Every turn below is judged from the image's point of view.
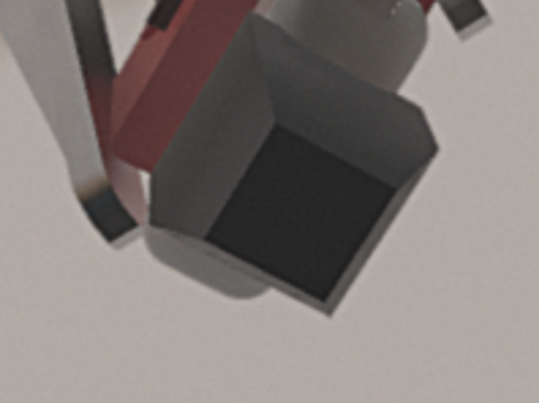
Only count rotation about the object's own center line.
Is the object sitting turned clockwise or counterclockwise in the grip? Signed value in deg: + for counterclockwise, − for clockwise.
27
